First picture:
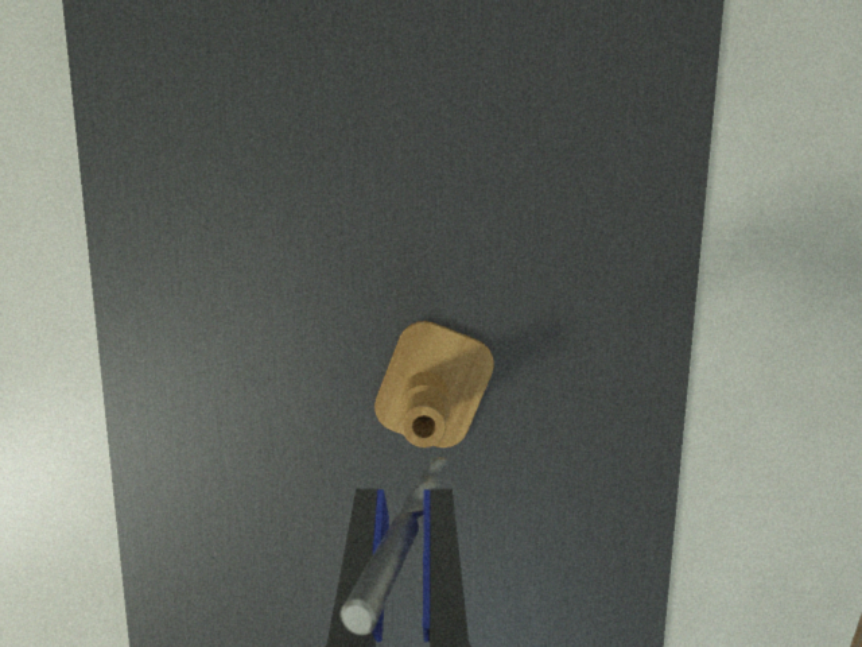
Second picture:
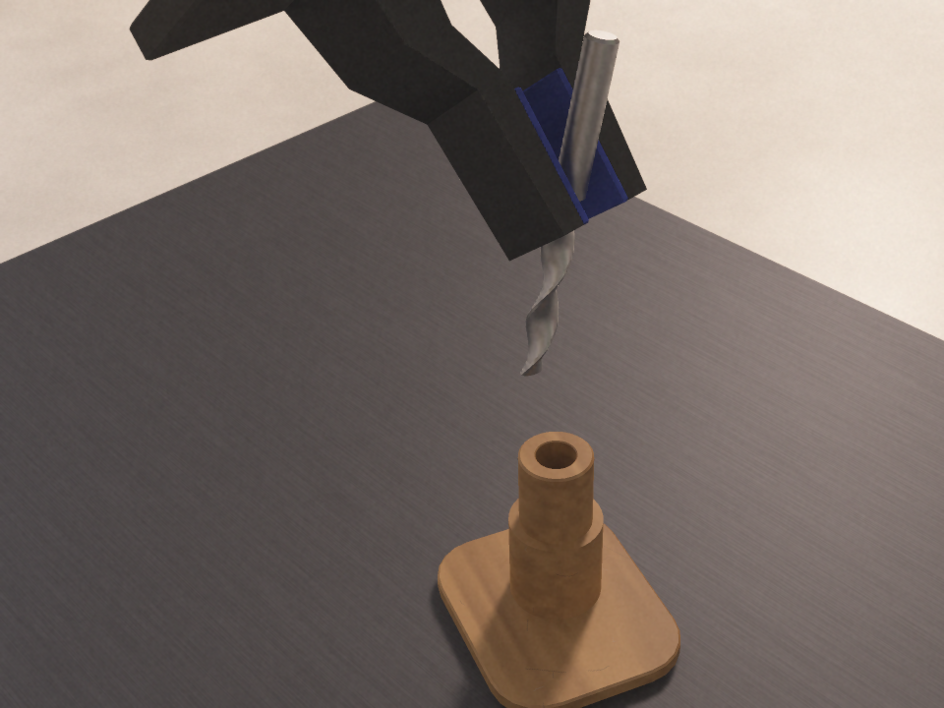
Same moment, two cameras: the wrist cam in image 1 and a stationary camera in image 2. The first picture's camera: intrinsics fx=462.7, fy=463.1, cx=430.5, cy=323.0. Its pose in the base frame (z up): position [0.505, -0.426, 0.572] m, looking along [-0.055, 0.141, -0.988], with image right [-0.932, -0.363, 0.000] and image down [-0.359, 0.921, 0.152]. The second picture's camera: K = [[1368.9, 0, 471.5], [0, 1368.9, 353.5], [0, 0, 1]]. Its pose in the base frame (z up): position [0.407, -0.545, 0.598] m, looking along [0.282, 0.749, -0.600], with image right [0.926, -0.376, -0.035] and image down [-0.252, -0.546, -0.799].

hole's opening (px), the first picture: [424, 426]
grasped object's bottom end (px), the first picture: [439, 461]
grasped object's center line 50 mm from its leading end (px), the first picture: [378, 579]
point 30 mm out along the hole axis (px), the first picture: [422, 471]
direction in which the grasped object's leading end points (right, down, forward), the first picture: [0.22, -0.10, 0.97]
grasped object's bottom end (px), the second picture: [531, 370]
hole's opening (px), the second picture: [556, 454]
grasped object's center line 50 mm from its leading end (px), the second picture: [590, 94]
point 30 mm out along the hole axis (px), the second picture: [556, 320]
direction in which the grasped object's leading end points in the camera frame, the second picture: [-0.16, 0.85, 0.49]
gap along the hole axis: 20.9 mm
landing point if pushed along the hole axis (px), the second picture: [532, 462]
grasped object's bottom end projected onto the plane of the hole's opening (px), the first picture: [438, 431]
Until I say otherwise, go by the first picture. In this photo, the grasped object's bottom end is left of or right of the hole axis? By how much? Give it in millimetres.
right, 4.4 mm
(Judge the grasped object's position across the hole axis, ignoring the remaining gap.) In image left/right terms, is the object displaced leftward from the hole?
No
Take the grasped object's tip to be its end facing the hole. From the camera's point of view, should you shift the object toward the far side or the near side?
The near side
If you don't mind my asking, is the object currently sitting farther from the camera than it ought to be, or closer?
farther
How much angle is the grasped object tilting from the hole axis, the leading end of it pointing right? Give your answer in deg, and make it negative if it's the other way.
+12.7
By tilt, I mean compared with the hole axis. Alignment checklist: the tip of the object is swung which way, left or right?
right
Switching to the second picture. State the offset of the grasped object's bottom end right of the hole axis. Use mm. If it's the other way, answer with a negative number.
-4.2
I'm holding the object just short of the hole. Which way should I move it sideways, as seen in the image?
Right.
